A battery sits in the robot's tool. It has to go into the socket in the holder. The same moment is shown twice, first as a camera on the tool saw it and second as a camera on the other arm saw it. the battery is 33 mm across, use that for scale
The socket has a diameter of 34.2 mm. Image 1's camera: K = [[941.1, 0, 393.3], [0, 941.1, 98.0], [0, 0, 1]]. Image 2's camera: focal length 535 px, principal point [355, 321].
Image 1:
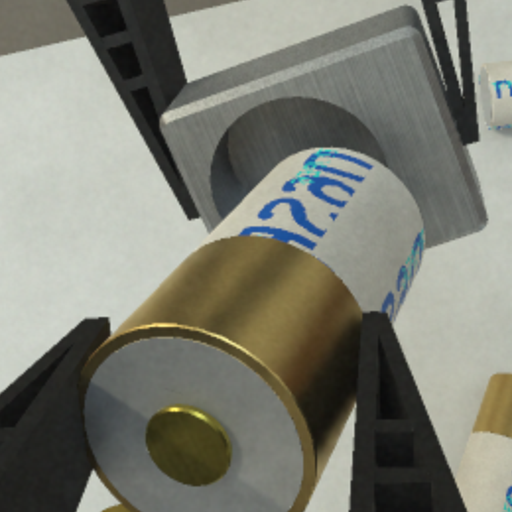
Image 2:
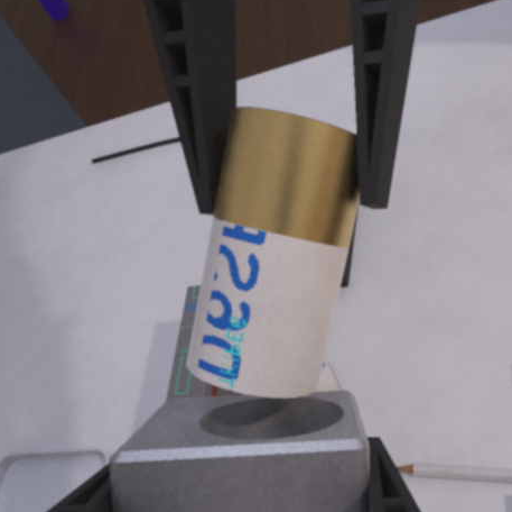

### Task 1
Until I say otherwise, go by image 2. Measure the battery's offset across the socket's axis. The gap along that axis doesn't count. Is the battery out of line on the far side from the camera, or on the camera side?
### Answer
On the far side from the camera, 9 mm.
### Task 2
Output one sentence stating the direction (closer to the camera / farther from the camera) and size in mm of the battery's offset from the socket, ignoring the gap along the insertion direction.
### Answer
The battery is 9 mm farther from the camera.
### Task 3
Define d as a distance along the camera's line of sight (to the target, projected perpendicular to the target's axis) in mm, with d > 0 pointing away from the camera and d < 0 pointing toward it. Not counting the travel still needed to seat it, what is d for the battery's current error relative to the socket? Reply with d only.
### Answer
9
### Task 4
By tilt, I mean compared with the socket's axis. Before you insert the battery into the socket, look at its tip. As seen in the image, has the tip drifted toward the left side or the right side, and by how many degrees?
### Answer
The left side, 13.7 degrees
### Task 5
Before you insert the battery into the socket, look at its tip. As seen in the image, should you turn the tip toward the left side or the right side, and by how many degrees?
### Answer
The right side, 13.7 degrees
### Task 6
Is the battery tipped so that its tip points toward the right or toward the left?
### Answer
Its tip points toward the left.
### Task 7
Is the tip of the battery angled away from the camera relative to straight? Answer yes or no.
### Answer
yes
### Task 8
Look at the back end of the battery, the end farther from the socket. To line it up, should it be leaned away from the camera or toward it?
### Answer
Away
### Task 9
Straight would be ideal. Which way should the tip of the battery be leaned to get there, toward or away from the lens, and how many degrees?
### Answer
Toward the lens, 5.0°
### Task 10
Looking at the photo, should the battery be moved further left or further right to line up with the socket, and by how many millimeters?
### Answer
Further right, 4 mm
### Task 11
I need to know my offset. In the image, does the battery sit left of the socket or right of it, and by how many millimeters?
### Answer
Left of it, 4 mm
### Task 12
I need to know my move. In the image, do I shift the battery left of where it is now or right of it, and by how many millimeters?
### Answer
Right of it, 4 mm
